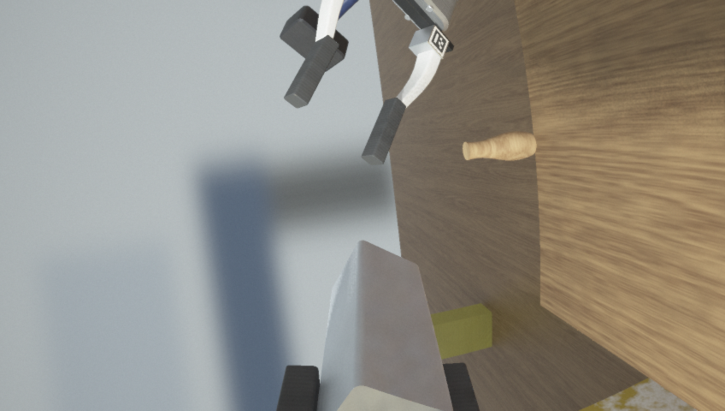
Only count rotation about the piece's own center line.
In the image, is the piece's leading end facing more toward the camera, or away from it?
Away

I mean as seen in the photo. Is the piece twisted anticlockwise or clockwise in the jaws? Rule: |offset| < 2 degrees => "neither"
Clockwise
